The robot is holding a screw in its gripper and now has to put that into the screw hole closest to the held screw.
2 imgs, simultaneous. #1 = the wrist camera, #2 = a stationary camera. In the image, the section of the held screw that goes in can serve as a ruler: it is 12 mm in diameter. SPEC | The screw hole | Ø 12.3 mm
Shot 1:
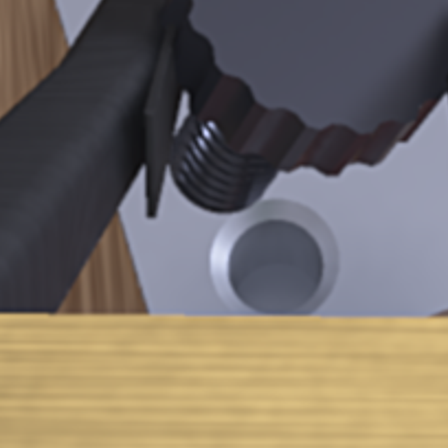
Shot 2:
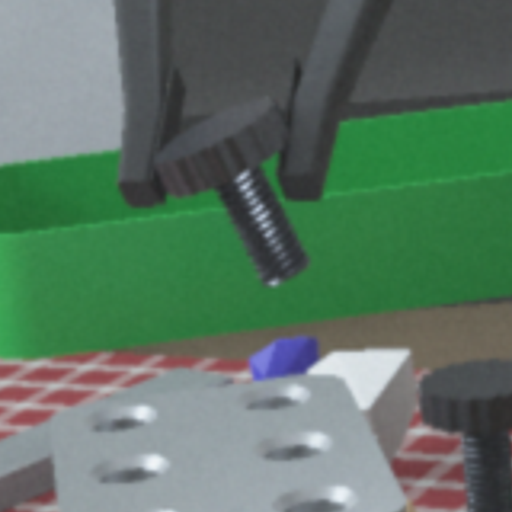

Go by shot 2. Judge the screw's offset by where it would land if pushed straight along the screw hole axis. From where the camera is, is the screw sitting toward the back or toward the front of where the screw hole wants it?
front
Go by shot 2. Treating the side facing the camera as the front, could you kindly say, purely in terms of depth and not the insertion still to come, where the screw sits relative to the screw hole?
In front of it
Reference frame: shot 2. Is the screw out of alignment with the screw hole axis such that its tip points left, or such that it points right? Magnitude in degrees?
Right, 21 degrees
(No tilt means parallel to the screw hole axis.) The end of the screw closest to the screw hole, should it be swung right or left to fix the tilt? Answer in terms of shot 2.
It should be swung left.
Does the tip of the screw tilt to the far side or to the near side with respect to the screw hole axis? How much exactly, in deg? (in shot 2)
0 degrees
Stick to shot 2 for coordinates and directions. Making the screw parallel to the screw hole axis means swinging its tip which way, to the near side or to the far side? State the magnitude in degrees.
0 degrees
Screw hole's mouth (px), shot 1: (275, 260)
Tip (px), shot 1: (217, 167)
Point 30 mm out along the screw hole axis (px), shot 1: (270, 165)
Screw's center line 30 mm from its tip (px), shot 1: (310, 23)
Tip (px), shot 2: (286, 273)
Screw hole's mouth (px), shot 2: (273, 397)
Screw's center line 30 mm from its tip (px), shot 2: (224, 149)
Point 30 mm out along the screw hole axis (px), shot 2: (259, 262)
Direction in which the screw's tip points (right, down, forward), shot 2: [0.43, 0.88, 0.19]
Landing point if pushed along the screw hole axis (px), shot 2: (299, 397)
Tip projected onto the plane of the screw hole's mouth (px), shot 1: (227, 254)
